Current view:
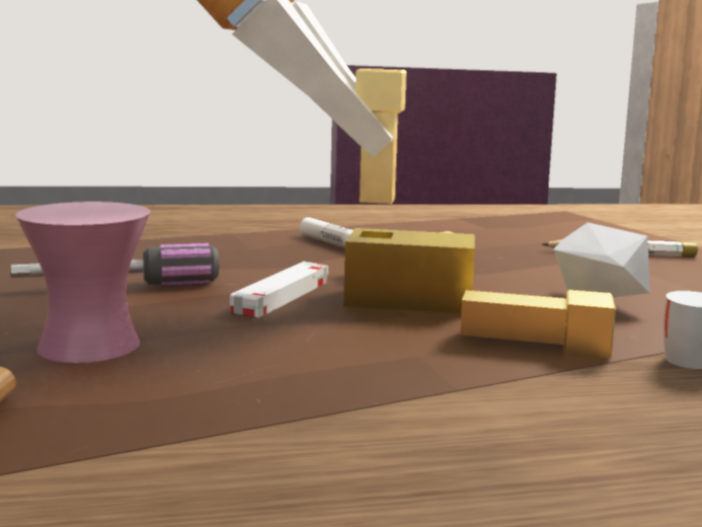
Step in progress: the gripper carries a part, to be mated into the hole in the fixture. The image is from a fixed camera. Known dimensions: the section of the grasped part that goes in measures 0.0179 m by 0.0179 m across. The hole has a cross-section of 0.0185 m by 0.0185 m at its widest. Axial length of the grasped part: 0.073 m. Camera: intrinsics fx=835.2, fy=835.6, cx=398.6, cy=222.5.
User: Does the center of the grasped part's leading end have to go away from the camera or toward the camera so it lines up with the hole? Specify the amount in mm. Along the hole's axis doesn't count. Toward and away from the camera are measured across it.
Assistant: Can't tell exactly from this view: somewhere between 10.0 mm toward and 2.0 mm away. A closer look or another angle would help.
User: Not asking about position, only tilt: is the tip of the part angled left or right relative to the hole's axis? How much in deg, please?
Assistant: 0°
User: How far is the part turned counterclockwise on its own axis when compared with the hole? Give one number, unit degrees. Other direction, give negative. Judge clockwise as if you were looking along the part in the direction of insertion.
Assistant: 0
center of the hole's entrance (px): (376, 234)
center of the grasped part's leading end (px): (377, 200)
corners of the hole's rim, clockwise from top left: (362, 230), (394, 232), (391, 238), (358, 237)
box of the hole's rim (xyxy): [358, 230, 394, 238]
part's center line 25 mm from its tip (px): (378, 156)
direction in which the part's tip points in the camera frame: [-0.04, 0.98, 0.19]
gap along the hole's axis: 20.0 mm
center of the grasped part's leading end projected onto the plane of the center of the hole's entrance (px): (376, 234)
